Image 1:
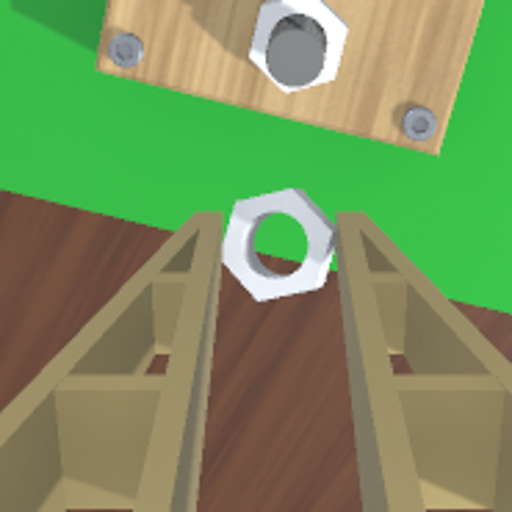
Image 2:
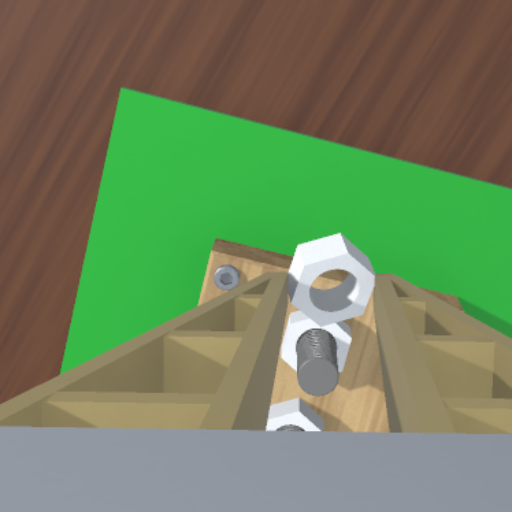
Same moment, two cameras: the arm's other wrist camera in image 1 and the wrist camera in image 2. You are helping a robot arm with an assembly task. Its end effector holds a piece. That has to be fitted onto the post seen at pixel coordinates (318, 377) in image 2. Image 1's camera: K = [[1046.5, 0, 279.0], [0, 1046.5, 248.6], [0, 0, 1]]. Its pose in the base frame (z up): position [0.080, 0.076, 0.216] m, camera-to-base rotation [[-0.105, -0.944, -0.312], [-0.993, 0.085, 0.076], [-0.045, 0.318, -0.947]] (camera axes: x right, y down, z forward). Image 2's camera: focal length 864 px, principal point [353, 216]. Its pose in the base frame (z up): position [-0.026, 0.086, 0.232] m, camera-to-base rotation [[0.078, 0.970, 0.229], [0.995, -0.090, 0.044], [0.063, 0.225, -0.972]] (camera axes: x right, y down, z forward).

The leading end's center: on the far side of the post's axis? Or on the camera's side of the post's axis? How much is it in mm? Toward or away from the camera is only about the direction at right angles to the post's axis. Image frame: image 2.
28.6 mm to the camera's side
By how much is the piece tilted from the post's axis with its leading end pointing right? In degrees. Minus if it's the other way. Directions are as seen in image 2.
-8
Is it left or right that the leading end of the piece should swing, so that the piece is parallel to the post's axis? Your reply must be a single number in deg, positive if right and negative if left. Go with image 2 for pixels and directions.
8
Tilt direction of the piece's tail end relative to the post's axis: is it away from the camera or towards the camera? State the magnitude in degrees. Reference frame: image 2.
17° away
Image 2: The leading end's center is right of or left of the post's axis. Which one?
right
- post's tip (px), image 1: [294, 58]
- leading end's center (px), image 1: [285, 243]
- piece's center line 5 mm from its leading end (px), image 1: [279, 244]
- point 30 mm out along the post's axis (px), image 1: [288, 90]
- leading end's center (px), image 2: [326, 268]
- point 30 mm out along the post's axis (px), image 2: [321, 438]
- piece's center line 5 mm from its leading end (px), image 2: [331, 281]
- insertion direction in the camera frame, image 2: [-0.06, -0.22, 0.97]
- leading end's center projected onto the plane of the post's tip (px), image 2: [325, 257]
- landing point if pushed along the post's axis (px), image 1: [287, 227]
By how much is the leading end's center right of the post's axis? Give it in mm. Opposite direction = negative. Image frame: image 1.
-1.1
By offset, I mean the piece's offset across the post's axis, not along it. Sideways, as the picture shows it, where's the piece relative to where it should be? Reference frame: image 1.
Too far left
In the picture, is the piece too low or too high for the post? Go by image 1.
It's too low in the picture.
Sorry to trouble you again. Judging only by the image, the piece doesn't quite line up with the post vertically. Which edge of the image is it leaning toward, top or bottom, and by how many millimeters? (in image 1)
Bottom, 28.8 mm
